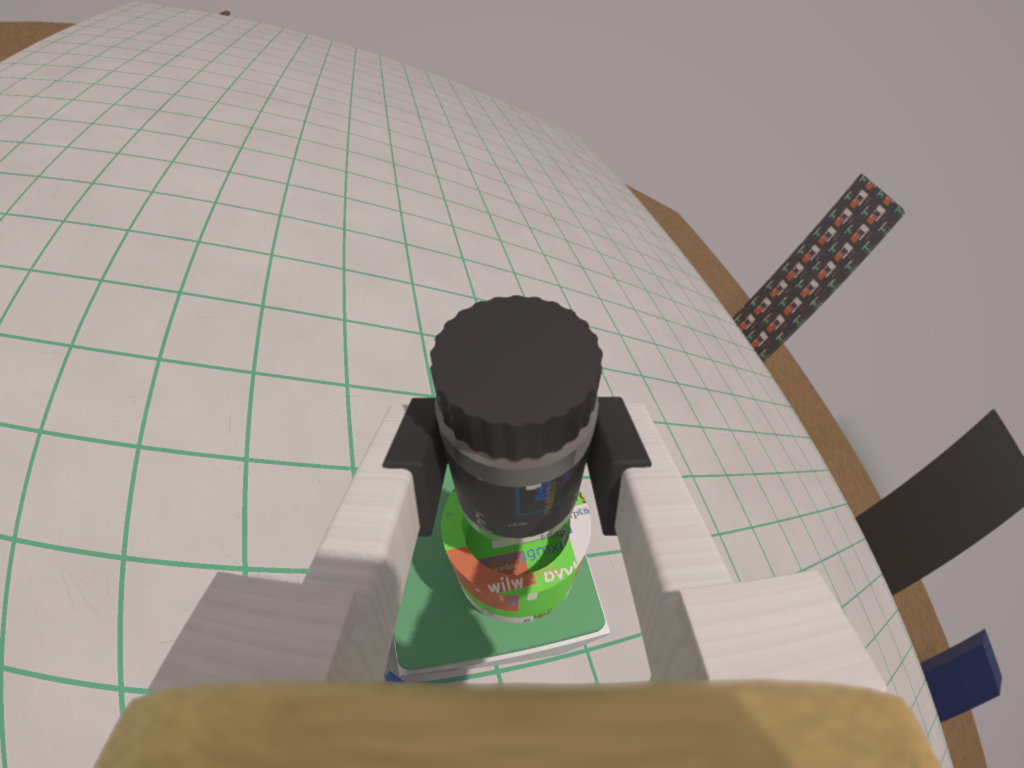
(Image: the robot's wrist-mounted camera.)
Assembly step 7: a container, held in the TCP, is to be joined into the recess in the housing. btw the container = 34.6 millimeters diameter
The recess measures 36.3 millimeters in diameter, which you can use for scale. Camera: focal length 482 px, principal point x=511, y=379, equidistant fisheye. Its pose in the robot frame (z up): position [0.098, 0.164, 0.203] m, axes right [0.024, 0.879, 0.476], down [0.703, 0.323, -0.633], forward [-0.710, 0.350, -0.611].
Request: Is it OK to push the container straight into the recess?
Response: Yes. It's lined up and straight, so push it straight in.
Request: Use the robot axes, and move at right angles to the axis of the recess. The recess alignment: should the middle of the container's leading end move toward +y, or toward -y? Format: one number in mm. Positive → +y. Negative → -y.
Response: -0.3
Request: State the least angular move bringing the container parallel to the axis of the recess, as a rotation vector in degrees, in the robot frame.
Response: [0, 0, 0]
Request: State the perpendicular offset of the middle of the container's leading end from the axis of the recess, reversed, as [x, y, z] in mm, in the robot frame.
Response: [0.5, -0.3, -0.3]
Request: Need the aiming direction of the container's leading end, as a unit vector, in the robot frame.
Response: [-0.11, 0.49, -0.87]
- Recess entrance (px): x=516, y=522
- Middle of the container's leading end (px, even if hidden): x=517, y=490
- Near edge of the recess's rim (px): x=516, y=574
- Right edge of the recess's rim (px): x=570, y=521
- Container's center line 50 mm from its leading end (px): x=516, y=383
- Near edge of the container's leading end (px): x=517, y=540
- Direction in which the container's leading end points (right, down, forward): [0.01, 0.63, 0.78]
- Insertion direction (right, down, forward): [0.01, 0.63, 0.78]
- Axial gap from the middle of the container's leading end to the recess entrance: 23.7 mm
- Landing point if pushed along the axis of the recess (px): x=517, y=521
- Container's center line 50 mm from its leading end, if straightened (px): x=517, y=382
